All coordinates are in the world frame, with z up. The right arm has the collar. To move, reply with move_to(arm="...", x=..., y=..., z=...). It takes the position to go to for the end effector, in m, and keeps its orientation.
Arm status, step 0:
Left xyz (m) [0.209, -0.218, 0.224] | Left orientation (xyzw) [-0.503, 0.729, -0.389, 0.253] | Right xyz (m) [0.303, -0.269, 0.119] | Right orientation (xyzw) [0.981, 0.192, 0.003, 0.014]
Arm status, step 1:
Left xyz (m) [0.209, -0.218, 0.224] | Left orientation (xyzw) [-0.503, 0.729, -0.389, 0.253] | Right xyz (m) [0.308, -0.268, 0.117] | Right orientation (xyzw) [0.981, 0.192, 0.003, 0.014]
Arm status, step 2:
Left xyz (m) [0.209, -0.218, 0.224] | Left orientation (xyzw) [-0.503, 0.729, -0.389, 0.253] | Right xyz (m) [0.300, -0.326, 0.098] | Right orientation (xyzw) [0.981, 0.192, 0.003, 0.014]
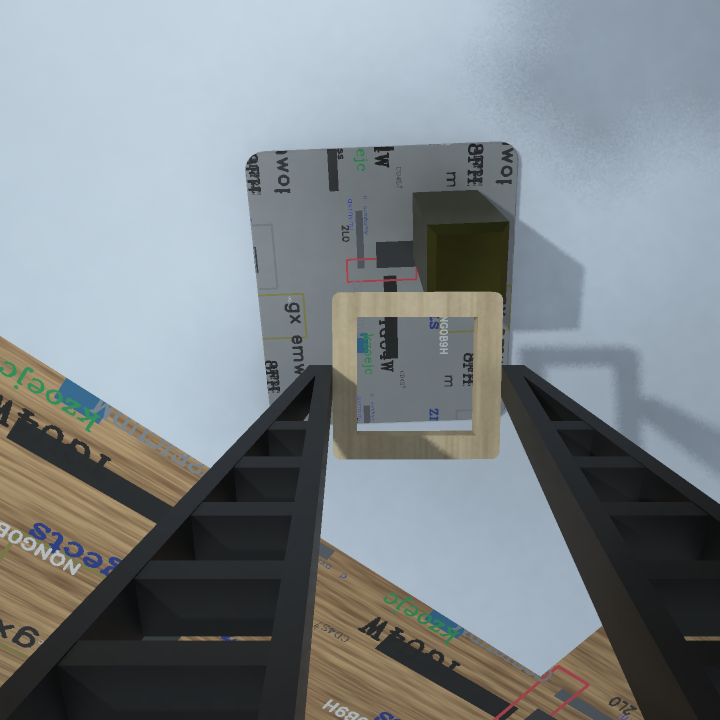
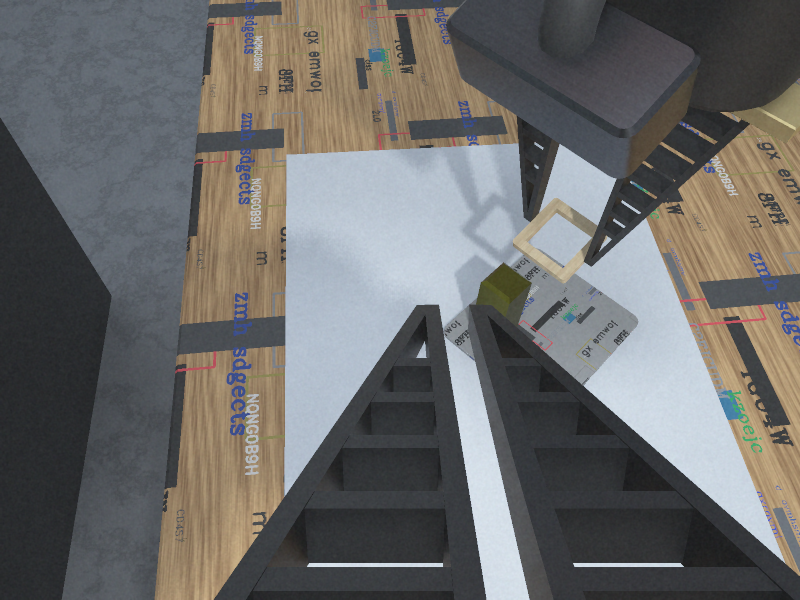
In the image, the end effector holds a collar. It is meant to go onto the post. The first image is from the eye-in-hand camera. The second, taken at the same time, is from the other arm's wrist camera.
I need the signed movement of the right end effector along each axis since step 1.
[-0.008, -0.058, -0.019]
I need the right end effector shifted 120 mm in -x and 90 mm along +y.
move_to(arm="right", x=0.180, y=-0.236, z=0.098)
